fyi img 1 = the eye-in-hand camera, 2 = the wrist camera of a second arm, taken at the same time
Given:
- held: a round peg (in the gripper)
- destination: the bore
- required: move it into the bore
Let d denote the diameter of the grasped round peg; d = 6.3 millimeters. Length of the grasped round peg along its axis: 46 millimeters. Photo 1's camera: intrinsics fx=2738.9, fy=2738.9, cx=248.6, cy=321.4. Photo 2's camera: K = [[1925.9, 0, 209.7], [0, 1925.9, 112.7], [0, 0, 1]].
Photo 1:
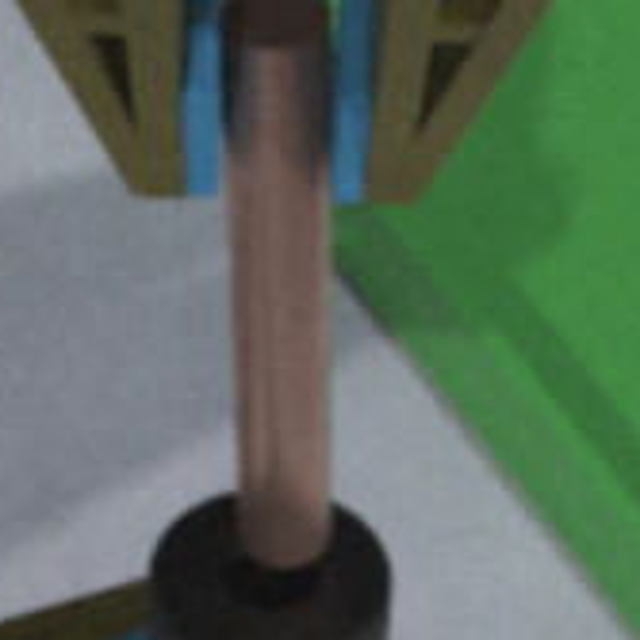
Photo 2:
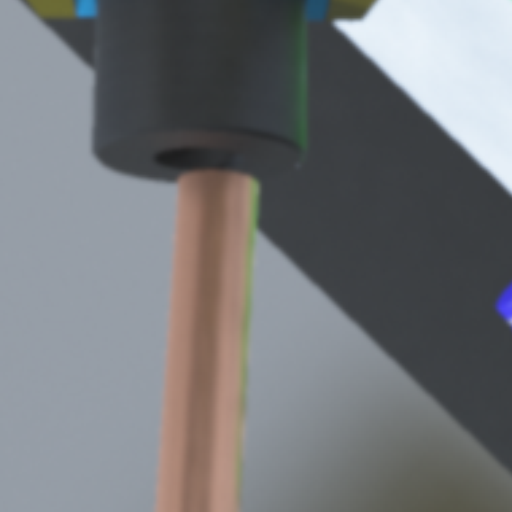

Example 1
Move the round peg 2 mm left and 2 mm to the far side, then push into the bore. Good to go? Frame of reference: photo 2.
Not yet. That move goes the wrong way. Tilt the round peg's back end 3 degrees right and 4 degrees to the far side, pivoting on its tip. Move the round peg 2 mm left and 2 mm to the near side. Then guide it straight in.
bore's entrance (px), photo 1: (270, 571)
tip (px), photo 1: (284, 530)
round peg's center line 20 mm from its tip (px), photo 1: (281, 328)
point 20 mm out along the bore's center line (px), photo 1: (276, 354)
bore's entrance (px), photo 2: (198, 159)
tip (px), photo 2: (218, 183)
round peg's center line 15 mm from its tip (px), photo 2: (206, 372)
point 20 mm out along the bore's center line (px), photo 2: (194, 419)
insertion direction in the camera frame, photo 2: [0.01, -0.96, 0.28]
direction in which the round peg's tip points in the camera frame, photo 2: [0.06, -0.93, 0.35]
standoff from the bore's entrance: 1 mm
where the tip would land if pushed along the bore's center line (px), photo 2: (218, 166)
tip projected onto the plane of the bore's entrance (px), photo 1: (284, 544)
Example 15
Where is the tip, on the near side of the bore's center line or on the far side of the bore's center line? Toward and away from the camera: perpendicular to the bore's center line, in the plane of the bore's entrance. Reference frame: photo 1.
far side
